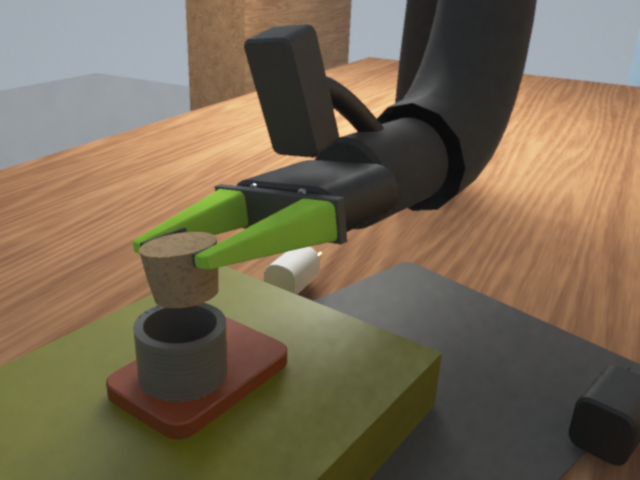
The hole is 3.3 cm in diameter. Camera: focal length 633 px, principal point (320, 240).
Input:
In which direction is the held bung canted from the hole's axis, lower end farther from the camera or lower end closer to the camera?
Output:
closer

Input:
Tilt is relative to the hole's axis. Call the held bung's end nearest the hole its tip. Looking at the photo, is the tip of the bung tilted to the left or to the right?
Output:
To the right.

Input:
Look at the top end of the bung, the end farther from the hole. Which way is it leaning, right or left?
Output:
Left

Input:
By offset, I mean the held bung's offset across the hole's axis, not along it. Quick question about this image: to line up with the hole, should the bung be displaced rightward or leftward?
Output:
It should be displaced leftward.

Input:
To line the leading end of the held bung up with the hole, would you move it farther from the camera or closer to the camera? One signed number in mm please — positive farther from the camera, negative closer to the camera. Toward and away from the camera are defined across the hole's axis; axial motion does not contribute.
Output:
-6.9

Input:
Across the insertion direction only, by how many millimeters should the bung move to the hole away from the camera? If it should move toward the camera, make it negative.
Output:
-6.9 mm
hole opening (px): (180, 323)
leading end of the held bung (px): (186, 294)
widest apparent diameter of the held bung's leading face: 65 px
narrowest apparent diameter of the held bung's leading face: 23 px
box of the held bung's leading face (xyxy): [154, 282, 218, 308]
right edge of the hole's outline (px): (217, 320)
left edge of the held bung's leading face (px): (154, 300)
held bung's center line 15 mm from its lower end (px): (181, 264)
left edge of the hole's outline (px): (142, 326)
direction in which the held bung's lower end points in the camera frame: [0.09, 0.95, 0.31]
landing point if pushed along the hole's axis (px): (187, 314)
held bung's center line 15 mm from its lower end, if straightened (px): (185, 265)
